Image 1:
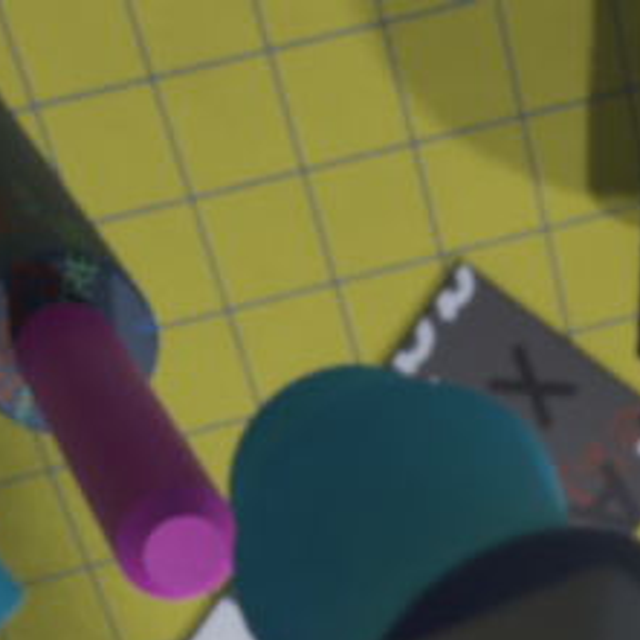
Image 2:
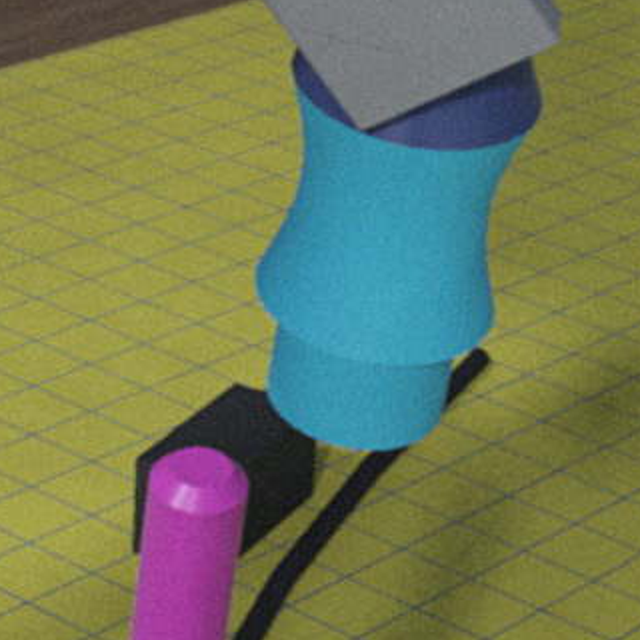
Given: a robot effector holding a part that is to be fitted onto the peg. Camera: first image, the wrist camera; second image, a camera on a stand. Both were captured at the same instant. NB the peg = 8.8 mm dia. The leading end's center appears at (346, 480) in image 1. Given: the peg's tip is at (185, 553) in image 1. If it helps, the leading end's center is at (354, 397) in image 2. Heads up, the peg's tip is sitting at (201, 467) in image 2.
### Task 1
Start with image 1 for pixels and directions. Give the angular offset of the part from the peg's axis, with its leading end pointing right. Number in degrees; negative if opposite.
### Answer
1

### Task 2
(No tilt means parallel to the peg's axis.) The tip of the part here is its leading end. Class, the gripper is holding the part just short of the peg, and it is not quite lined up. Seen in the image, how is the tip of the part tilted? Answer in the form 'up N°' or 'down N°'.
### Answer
down 2°

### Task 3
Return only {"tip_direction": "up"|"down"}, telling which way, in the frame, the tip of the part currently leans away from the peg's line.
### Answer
{"tip_direction": "down"}

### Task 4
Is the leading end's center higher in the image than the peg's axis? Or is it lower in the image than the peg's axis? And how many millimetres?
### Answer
Higher, 8.4 mm

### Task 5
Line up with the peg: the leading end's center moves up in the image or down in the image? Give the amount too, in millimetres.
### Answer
Down, 8.4 mm
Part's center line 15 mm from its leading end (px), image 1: (427, 578)
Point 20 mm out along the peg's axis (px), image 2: (225, 286)
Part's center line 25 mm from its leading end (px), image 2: (403, 154)
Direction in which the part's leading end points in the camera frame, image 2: [-0.18, 0.81, 0.56]
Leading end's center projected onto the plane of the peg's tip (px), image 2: (337, 492)
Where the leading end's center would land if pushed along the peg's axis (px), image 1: (295, 415)

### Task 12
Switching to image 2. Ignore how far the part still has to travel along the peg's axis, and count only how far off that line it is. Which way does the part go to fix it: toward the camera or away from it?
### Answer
Away from the camera, 0.6 mm.

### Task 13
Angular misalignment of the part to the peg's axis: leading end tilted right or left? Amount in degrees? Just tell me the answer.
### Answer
Left, 1°

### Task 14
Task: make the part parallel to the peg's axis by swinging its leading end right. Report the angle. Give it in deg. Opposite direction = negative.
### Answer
1
